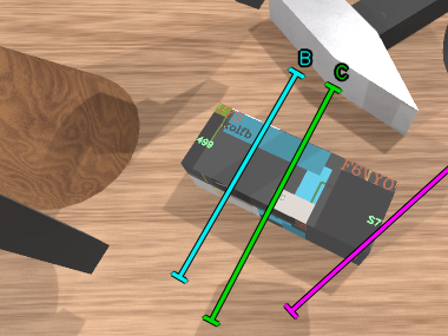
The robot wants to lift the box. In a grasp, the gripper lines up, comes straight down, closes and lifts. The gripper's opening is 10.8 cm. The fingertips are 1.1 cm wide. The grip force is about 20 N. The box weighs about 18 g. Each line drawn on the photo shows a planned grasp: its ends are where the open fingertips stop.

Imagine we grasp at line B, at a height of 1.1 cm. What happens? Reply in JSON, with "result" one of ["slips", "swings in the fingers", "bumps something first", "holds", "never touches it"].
{"result": "holds"}
